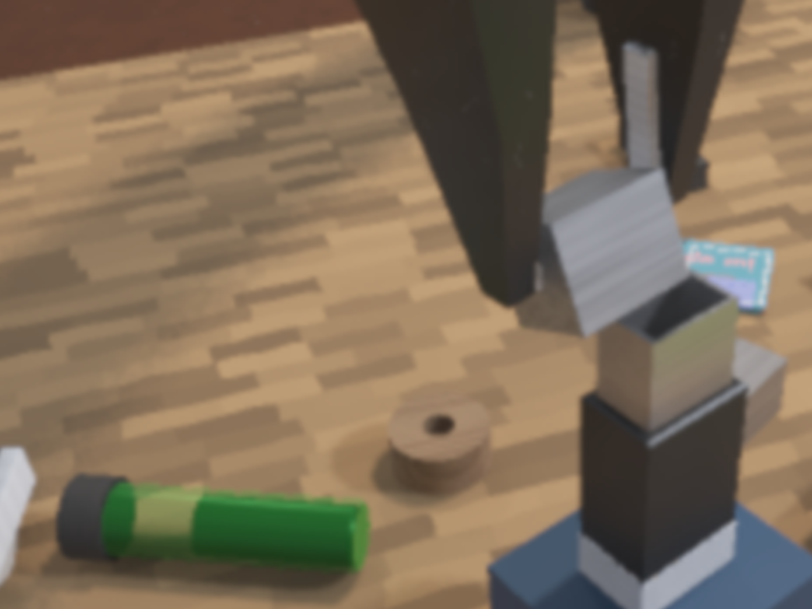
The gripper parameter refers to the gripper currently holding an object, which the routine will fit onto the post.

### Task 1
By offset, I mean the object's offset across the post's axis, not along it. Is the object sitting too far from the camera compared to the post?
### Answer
No
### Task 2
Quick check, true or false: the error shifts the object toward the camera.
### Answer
True
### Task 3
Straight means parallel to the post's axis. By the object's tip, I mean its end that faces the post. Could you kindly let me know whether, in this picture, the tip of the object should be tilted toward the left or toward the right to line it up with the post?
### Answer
The tip should be tilted toward the left.
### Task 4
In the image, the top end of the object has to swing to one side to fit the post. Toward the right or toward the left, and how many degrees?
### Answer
Toward the right, 17°
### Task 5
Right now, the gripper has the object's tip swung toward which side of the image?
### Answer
Right
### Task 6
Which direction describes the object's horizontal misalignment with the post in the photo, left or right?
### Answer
Left
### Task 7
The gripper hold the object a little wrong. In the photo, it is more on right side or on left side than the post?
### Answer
Left side
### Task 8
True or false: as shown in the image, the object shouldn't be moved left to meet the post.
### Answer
True
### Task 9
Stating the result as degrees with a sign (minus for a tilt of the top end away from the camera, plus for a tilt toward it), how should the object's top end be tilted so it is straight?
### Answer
+16°
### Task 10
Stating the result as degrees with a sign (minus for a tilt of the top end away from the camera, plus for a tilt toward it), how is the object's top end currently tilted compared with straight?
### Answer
-16°
